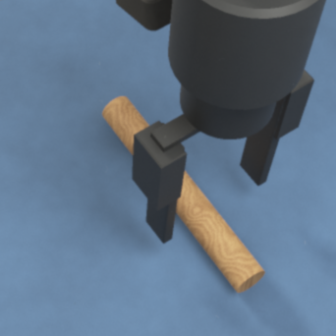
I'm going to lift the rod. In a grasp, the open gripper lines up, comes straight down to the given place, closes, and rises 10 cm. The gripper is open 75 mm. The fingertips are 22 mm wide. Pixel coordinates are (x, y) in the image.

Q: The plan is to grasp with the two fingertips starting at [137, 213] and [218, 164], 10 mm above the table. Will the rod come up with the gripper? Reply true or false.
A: true
